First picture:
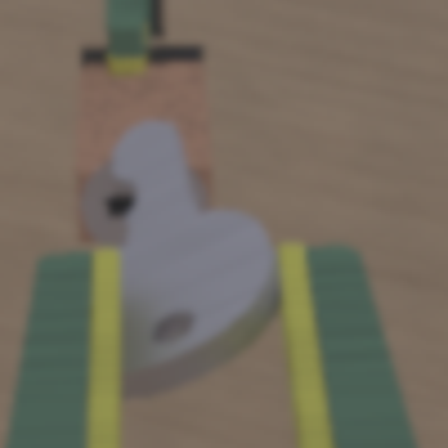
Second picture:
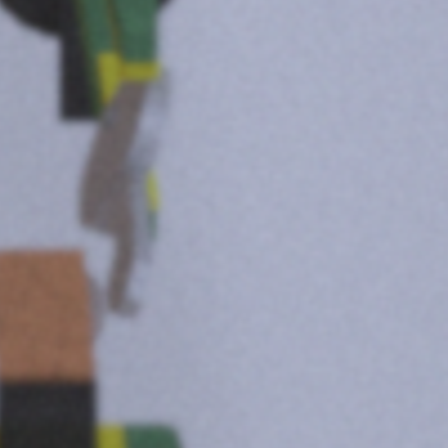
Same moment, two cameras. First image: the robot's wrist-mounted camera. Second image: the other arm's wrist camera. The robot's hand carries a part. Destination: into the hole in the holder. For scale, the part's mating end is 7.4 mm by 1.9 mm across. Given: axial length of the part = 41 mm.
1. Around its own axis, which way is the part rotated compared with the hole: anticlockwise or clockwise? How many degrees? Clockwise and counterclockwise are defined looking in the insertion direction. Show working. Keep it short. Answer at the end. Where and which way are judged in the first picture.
Across its tip, its midline runs from (132, 136) to (151, 127)
Matched to the hole, that would run from (131, 132) to (152, 131)
So it's rolled about 23° anticlockwise
So: Anticlockwise, 23 deg

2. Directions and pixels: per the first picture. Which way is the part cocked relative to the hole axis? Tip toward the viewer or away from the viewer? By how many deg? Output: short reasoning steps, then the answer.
If it were straight, the part would be seen about 31° from end-on
It's seen about 28° from end-on
Its rear end leans 31 - 28 = 3° toward the viewer, so its tip points away from the viewer
So: Away, 3 deg

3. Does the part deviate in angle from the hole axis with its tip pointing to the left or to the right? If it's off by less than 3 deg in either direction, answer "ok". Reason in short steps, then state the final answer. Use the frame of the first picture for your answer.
Tip at (142, 132)
30 mm back along its center line: (172, 293)
If it were straight, that would be at (144, 309)
The difference has a component of 28.2 px to the right
At about 11.29 px/mm, that's 28.2 / 11.29 = 2.5 mm
Its rear end leans asin(2.5 / 30) = 5° that way, so its tip points to the left
So: Left

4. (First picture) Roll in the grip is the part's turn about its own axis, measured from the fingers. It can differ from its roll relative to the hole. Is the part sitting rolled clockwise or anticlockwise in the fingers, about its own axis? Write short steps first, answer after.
Across its tip, its midline runs from (132, 136) to (151, 127)
Square in the fingers, that would run from (131, 132) to (152, 131)
So it's rolled about 23° anticlockwise
So: Anticlockwise

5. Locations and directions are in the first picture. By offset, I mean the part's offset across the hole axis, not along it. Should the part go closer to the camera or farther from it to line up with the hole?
Farther

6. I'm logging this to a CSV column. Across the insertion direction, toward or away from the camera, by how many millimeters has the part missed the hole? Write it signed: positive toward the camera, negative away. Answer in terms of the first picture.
9.0
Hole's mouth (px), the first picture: (144, 205)
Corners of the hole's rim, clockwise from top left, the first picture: (105, 195), (182, 193), (183, 215), (106, 217)
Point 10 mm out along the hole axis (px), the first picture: (145, 261)
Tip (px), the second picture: (130, 308)
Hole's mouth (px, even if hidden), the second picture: (38, 311)
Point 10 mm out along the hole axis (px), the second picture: (36, 261)
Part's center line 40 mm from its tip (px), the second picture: (121, 107)
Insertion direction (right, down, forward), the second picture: [-0.01, 0.37, -0.93]
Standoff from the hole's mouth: 0.3 mm
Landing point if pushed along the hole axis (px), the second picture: (130, 310)
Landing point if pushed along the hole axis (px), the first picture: (142, 130)

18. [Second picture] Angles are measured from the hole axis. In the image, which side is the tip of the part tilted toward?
Left
